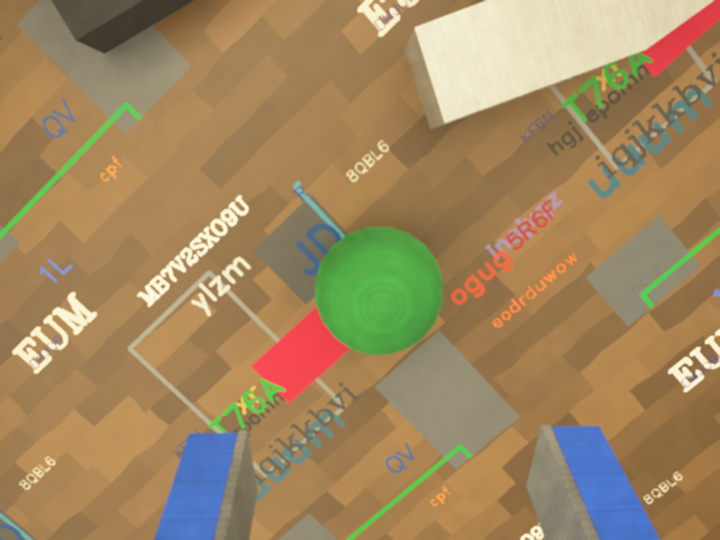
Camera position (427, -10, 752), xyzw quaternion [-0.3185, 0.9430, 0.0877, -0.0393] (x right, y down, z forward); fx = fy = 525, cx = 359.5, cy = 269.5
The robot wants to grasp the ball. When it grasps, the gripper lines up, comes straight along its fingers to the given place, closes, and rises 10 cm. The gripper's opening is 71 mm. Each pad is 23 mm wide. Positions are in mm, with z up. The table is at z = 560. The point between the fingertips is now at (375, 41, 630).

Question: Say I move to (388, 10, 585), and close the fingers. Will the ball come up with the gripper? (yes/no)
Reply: yes
